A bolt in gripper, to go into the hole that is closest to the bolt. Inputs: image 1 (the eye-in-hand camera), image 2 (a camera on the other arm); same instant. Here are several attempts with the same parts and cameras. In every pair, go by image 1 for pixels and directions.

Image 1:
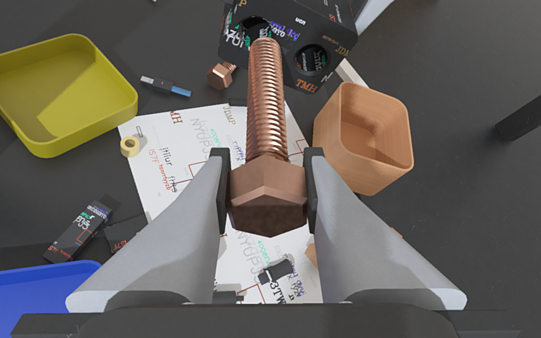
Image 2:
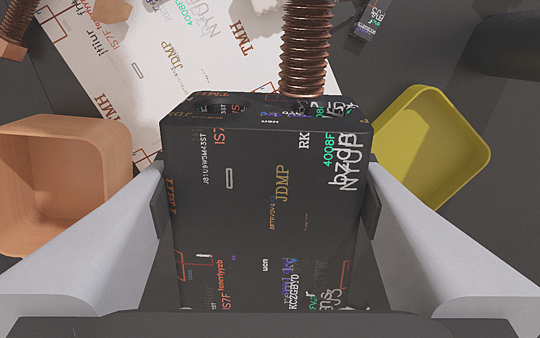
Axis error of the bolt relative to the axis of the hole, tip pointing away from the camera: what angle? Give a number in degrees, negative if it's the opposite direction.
5

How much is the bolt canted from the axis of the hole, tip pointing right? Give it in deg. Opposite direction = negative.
-1

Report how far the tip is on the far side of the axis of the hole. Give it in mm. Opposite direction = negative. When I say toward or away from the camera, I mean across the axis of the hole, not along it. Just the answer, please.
7.1
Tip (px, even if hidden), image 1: (265, 50)

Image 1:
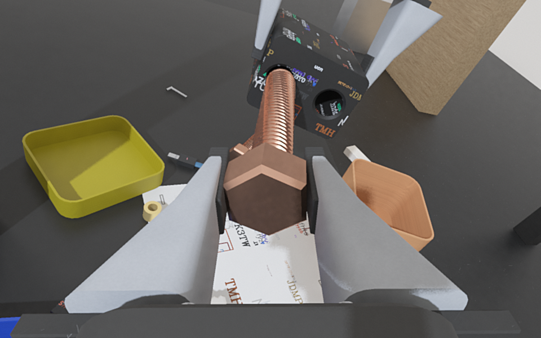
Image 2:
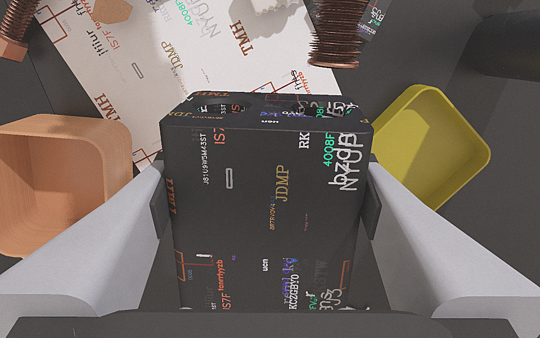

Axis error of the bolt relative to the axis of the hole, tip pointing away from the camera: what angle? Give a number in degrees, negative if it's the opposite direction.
0

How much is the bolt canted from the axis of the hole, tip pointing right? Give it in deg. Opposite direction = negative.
3

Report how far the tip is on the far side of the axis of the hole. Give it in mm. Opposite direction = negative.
-5.8
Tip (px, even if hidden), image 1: (280, 82)
